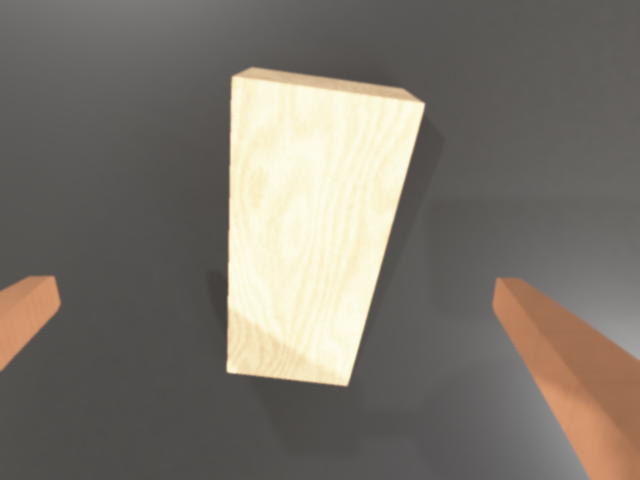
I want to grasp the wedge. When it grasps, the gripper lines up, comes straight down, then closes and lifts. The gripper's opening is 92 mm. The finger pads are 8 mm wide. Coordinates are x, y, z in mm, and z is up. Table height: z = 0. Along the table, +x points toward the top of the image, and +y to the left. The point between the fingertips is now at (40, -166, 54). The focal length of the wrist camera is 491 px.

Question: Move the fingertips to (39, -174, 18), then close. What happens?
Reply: It's held firmly, and lifts cleanly.

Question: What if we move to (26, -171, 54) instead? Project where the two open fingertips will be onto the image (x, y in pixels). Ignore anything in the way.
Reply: (91, 344) and (507, 346)

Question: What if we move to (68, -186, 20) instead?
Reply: (180, 126) and (546, 127)

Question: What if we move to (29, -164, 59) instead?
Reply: (47, 346) and (486, 349)

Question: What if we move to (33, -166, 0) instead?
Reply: (146, 226) and (437, 227)

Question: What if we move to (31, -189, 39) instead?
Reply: (187, 292) and (565, 293)
